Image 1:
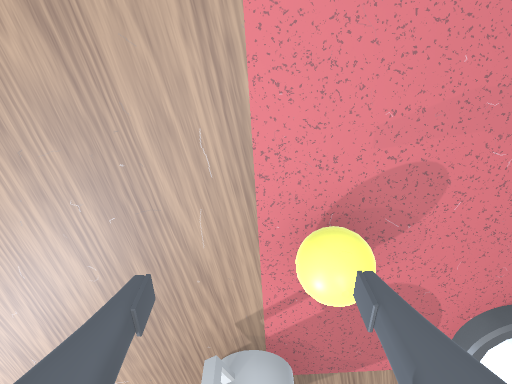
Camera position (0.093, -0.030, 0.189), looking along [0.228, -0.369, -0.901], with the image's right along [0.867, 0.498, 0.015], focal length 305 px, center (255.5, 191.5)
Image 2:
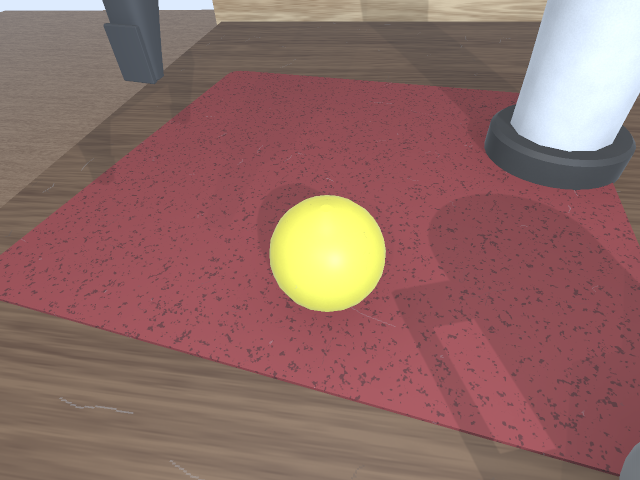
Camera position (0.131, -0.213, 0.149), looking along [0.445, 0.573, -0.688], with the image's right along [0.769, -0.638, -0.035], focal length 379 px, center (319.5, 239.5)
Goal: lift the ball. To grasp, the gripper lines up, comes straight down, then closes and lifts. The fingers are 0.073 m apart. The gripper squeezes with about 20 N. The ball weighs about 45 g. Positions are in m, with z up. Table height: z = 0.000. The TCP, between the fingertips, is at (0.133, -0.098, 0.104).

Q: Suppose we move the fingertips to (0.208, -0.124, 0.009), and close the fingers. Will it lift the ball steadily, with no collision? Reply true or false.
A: true

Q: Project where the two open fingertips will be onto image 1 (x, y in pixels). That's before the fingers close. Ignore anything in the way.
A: (275, 256) and (374, 254)

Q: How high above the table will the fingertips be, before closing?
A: 0.009 m

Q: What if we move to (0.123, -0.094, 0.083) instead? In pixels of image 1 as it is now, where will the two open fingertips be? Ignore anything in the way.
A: (150, 234) and (326, 231)

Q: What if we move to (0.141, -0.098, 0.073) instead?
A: (191, 244) and (348, 242)

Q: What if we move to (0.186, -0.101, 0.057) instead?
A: (268, 265) and (401, 263)

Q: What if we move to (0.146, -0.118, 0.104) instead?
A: (167, 332) and (351, 329)

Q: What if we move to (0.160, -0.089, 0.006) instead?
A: (240, 187) and (350, 185)

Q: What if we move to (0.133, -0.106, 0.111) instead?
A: (138, 317) and (346, 314)

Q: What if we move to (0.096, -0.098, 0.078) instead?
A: (88, 207) and (265, 205)

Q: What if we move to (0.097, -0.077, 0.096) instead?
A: (82, 187) and (302, 183)
